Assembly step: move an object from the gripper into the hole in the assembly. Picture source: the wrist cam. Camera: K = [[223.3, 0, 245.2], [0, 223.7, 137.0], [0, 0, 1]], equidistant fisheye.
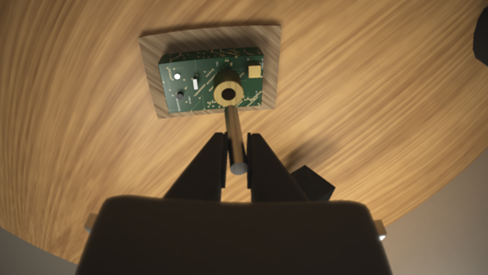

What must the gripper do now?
Swing the object's back end 2° further from the camera, pivoting on its tip. Shift the object 1.3 mm further from the camera. Then guide it straight in.
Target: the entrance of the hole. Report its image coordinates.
(228, 94)
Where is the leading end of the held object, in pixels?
(230, 110)
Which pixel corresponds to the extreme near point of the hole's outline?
(227, 88)
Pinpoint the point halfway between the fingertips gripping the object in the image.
(237, 141)
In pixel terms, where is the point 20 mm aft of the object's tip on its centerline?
(234, 135)
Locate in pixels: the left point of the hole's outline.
(221, 95)
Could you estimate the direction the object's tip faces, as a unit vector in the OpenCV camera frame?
[-0.13, -0.63, 0.77]
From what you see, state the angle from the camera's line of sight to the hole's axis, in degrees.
31
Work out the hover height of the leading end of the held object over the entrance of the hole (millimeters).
18.6
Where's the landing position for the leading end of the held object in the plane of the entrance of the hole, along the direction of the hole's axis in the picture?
(228, 92)
